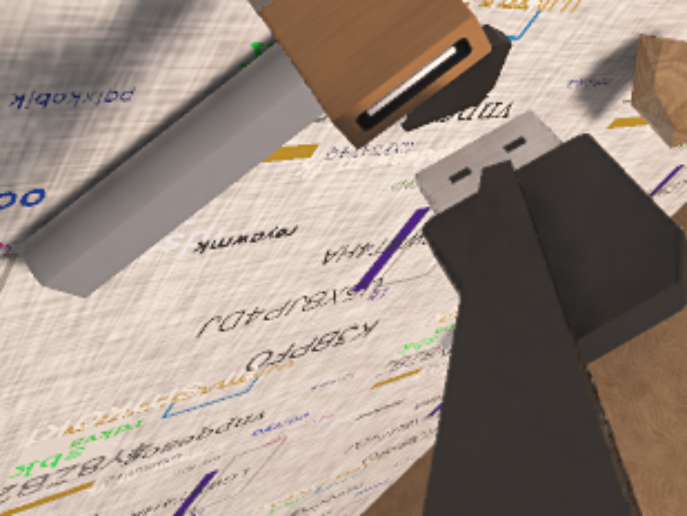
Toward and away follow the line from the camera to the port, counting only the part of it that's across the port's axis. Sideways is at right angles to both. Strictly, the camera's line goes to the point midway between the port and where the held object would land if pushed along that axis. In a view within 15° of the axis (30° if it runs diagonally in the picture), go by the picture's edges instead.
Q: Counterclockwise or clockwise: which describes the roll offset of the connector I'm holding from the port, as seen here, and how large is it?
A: Clockwise, 10°.
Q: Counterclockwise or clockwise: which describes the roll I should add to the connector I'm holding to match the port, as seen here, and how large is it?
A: Counterclockwise, 10°.
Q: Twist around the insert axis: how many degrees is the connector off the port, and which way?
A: 10°, clockwise
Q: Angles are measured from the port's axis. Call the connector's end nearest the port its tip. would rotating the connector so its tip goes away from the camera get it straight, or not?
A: no
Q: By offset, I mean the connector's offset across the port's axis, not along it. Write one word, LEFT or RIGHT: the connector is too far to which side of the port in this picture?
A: RIGHT
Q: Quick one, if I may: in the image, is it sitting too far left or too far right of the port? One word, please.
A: right
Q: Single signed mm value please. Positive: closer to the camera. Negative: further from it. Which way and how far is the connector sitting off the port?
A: -2.2
